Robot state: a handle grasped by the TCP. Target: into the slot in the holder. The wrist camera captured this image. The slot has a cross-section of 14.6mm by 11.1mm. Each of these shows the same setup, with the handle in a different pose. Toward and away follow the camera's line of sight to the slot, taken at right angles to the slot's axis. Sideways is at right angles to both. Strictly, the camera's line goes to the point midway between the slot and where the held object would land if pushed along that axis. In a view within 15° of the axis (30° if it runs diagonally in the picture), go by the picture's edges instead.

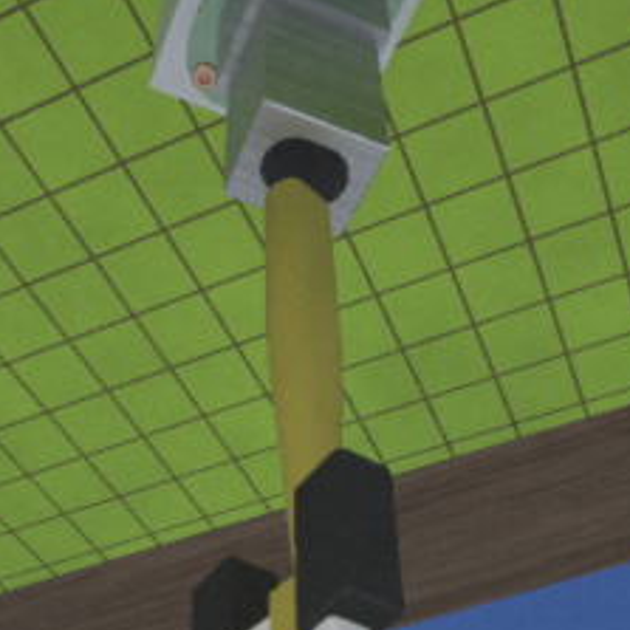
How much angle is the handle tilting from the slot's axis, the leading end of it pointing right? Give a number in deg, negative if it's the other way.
-0.9
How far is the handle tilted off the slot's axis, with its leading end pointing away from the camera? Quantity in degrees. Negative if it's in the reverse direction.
1.9
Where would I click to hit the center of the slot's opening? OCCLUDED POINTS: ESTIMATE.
(304, 172)
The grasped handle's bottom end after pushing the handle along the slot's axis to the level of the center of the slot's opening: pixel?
(296, 194)

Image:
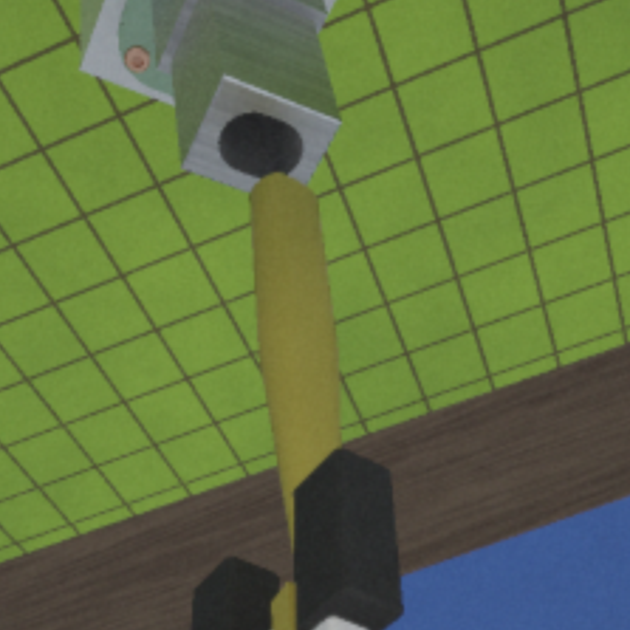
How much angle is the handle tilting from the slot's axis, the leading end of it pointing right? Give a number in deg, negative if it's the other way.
3.2
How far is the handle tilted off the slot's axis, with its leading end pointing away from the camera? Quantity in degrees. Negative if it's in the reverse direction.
1.9
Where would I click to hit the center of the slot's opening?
(261, 146)
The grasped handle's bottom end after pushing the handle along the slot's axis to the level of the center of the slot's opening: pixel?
(275, 153)

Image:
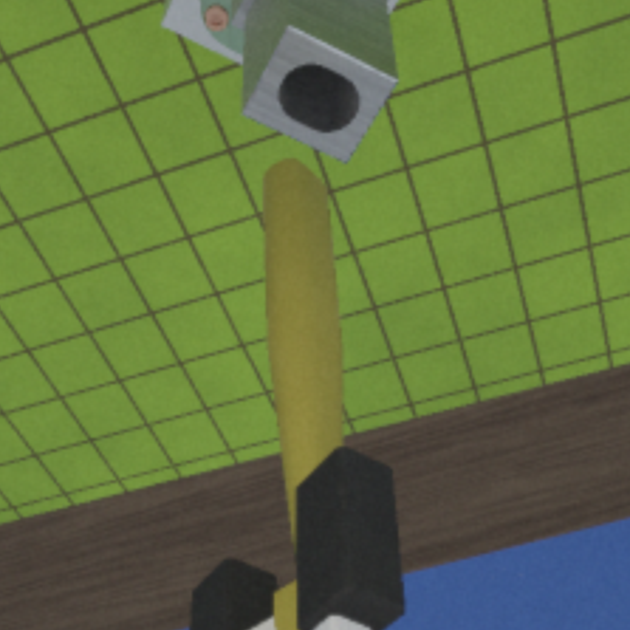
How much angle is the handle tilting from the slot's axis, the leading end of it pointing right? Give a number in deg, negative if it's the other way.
-1.2
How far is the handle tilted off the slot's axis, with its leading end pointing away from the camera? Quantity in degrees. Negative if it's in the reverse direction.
-0.8
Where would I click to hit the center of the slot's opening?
(319, 99)
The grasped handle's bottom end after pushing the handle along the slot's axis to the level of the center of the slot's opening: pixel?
(292, 98)

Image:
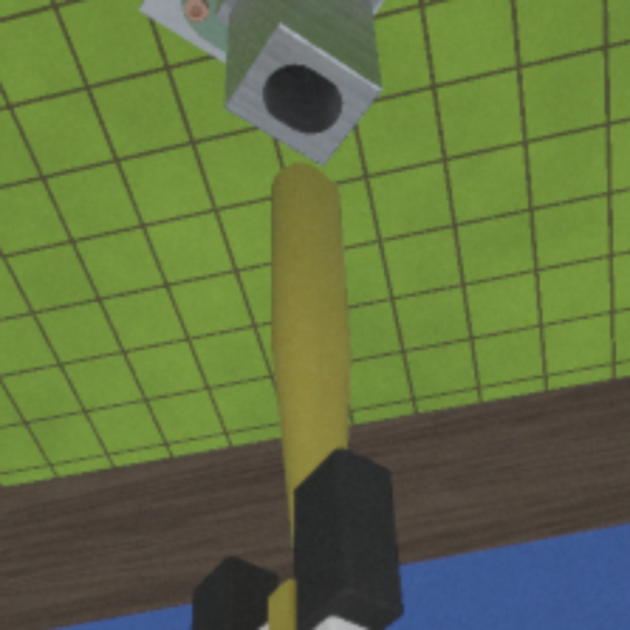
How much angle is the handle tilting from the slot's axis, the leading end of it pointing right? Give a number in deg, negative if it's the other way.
0.0
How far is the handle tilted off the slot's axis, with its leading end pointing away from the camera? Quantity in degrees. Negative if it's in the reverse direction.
0.0
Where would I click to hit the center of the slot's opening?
(302, 100)
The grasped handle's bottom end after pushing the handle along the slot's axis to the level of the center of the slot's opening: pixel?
(302, 100)

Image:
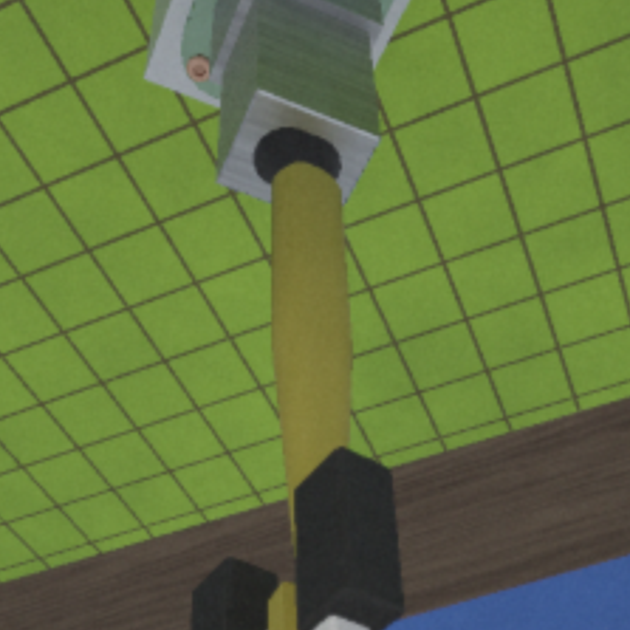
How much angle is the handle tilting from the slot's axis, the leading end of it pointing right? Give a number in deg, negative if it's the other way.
0.0
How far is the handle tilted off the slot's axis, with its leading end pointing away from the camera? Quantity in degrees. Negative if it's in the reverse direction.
0.0
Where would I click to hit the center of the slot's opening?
(297, 162)
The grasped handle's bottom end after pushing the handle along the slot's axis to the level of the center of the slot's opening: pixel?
(305, 166)

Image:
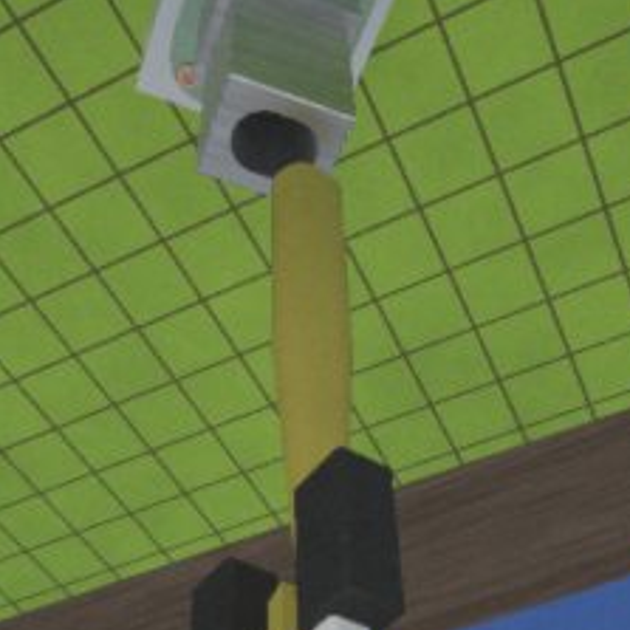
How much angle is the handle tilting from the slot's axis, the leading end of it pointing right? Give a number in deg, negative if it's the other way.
-0.3
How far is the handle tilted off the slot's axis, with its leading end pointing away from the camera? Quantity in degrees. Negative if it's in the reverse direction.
-2.6
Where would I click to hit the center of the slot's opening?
(274, 146)
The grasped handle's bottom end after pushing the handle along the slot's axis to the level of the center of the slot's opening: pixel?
(305, 157)

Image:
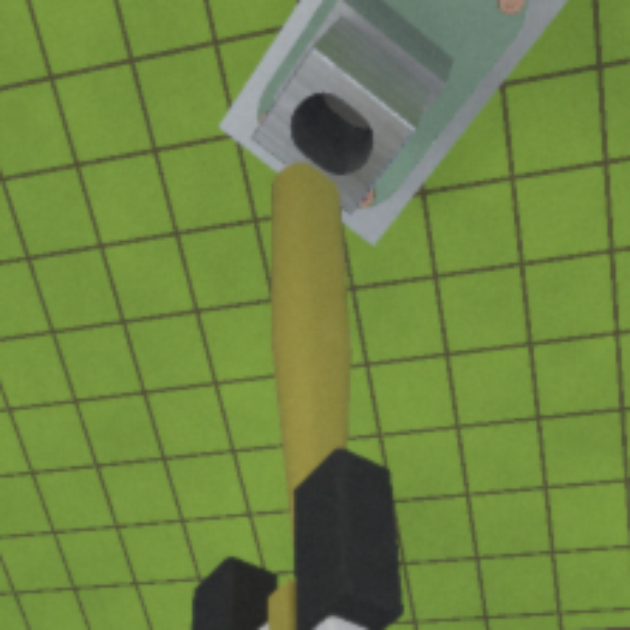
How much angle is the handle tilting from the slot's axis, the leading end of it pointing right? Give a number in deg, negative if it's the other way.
-18.0
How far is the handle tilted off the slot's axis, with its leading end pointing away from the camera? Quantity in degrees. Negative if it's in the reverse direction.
-10.1
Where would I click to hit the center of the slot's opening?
(331, 134)
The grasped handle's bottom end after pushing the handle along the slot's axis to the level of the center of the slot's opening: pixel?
(315, 161)

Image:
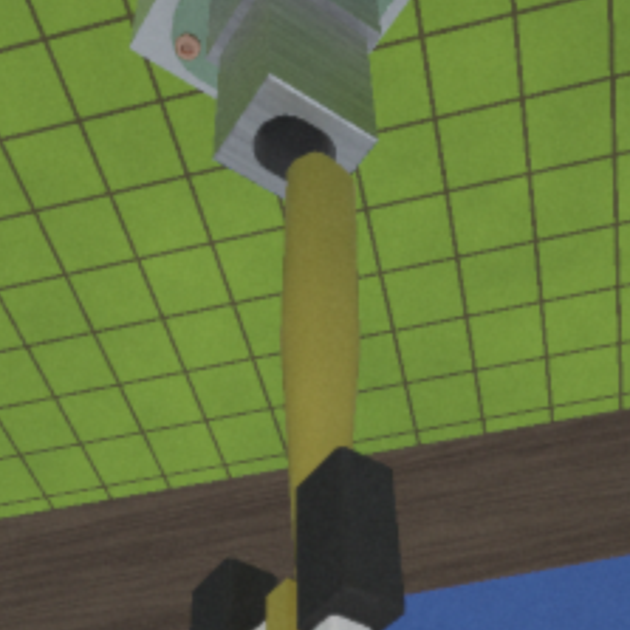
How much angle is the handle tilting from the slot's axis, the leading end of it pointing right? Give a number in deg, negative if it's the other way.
1.7
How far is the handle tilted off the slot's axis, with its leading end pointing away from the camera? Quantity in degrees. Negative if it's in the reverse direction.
-1.2
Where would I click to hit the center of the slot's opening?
(294, 151)
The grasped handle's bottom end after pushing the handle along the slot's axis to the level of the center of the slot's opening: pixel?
(319, 134)
